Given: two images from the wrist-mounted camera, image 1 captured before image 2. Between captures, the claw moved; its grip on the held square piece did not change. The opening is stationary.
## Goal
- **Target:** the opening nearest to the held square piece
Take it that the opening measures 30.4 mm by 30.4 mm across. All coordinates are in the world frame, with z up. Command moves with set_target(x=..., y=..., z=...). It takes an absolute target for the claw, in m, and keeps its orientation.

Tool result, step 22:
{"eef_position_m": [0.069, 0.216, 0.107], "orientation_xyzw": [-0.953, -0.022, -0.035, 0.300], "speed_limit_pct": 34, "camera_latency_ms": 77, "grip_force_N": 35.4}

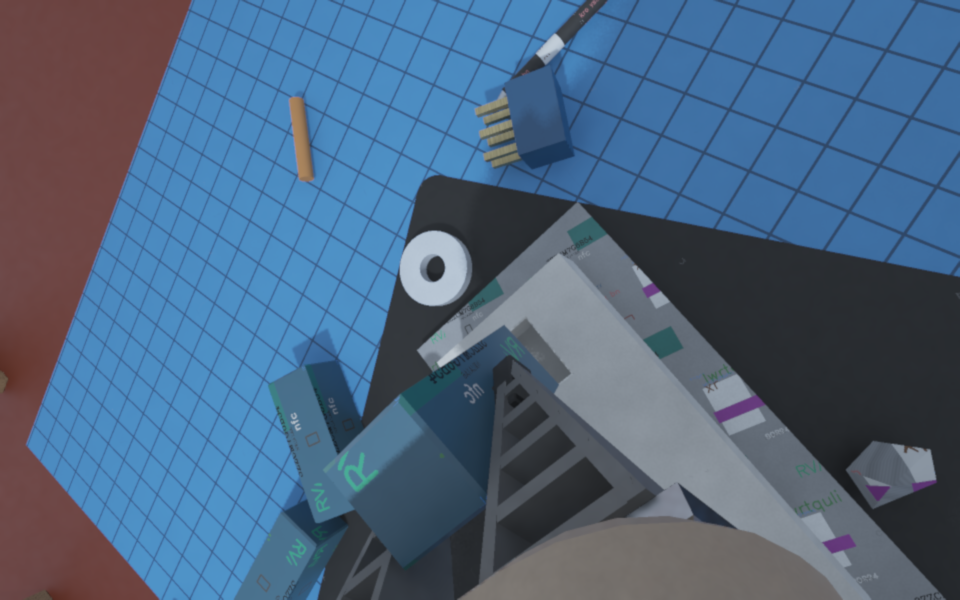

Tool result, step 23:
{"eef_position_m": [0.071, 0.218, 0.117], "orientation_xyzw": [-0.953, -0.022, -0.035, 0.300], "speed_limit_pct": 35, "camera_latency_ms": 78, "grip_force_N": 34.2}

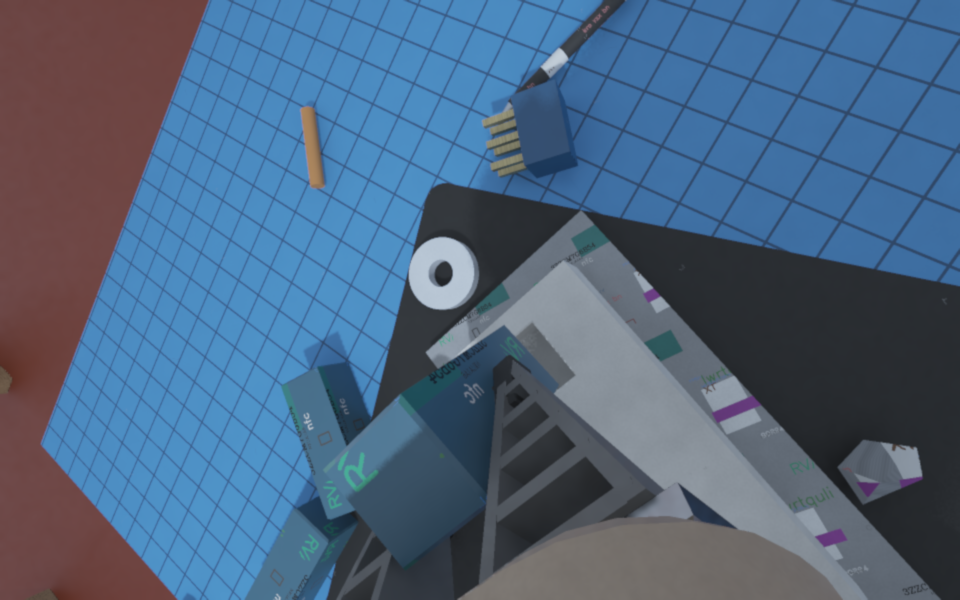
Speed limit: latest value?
35%
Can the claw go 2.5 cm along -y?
set_target(x=0.071, y=0.193, z=0.117)
